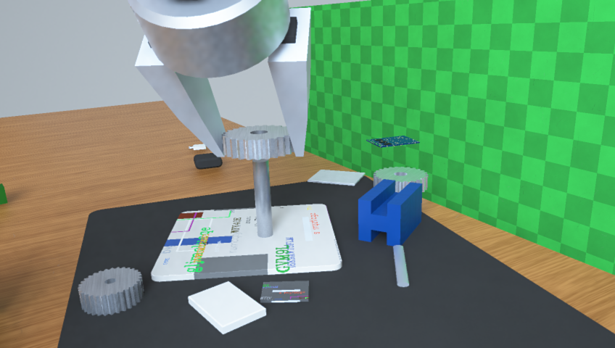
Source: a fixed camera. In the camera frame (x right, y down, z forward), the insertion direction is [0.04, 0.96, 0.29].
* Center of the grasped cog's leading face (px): (260, 150)
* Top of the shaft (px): (260, 160)
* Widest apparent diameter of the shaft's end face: 16 px
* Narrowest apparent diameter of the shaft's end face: 4 px
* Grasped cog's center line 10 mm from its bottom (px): (259, 138)
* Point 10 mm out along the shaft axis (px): (259, 148)
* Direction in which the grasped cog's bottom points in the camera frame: [0.04, 0.96, 0.29]
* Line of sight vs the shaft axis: 75.1 degrees
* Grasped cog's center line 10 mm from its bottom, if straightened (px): (259, 138)
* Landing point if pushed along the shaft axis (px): (260, 161)
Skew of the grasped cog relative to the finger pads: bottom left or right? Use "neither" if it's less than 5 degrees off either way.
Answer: neither
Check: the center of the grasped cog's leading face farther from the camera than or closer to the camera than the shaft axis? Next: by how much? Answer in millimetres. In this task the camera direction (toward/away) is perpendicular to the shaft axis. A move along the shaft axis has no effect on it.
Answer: Can't tell exactly from this view: somewhere between 16.0 mm closer and 2.0 mm closer. A closer look or another angle would help.
